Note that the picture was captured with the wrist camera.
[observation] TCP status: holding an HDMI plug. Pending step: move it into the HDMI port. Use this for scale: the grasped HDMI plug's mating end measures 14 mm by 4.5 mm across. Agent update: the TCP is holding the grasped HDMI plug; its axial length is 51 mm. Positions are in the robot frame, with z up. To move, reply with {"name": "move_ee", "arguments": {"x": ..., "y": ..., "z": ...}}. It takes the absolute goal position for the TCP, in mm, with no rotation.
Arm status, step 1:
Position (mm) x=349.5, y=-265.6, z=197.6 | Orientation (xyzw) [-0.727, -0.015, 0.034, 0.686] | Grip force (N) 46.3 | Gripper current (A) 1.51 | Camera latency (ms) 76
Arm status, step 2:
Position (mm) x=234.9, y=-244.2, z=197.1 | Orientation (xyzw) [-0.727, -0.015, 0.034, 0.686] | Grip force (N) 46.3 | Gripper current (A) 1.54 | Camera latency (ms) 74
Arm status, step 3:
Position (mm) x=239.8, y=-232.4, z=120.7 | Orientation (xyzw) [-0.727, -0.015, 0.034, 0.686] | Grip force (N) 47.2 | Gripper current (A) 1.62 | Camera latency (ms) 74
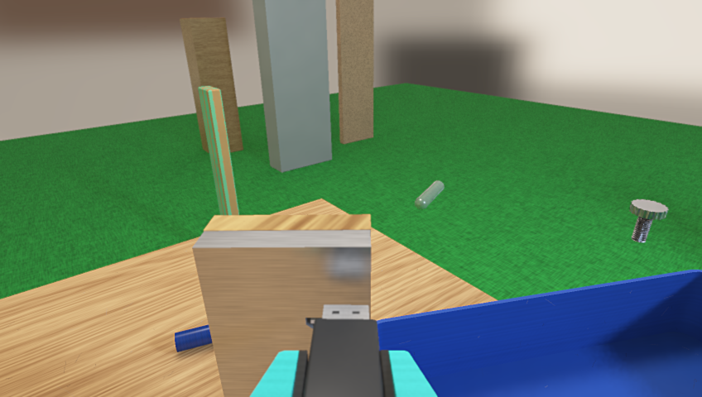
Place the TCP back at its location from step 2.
{"name": "move_ee", "arguments": {"x": 234.9, "y": -244.2, "z": 197.1}}
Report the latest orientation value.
[-0.727, -0.015, 0.034, 0.686]
